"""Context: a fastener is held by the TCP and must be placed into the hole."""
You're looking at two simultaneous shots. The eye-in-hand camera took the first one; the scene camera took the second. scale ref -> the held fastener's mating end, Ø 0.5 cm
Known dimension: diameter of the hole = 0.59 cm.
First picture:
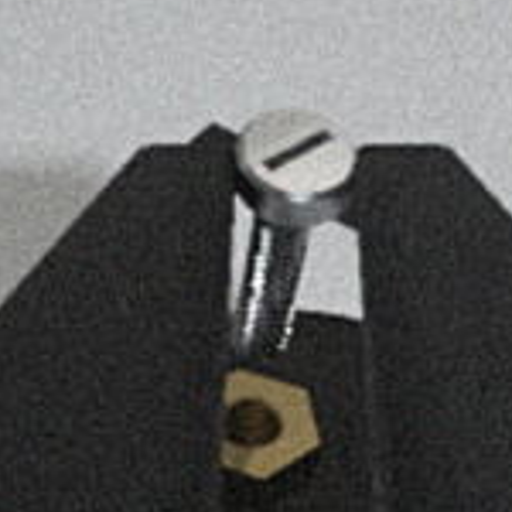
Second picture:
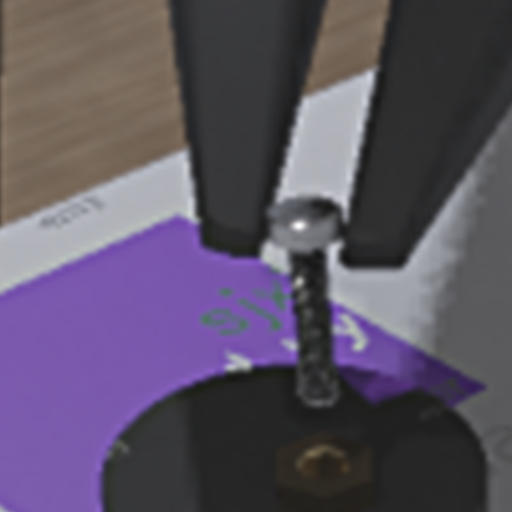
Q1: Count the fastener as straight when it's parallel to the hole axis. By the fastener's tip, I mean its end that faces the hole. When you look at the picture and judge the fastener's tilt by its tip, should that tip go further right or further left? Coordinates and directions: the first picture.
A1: The tip should go further right.
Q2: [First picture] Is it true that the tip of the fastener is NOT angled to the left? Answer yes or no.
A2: no
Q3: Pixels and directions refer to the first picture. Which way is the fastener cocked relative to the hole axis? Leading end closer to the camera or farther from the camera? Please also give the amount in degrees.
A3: 11 degrees farther
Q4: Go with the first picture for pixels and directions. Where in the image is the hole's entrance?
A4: (250, 422)
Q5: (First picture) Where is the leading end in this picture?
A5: (257, 340)
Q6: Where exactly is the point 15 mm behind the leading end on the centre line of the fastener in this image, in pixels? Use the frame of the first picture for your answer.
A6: (280, 235)
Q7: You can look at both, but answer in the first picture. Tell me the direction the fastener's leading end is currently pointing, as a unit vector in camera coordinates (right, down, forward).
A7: [-0.14, 0.64, 0.76]
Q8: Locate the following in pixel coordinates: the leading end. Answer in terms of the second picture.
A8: (320, 397)
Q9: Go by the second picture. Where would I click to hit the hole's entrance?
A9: (323, 463)
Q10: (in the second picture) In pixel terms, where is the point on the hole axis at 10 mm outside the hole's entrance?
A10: (321, 400)
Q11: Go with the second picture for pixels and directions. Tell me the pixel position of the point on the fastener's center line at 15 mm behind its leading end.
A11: (310, 287)
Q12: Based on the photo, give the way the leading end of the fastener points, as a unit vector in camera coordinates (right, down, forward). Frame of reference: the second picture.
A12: [0.09, 0.91, 0.41]
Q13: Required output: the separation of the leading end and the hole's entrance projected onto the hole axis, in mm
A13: 10.6
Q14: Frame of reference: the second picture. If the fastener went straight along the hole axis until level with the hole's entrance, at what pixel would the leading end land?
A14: (322, 464)
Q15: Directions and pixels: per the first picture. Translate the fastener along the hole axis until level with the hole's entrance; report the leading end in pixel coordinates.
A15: (251, 421)
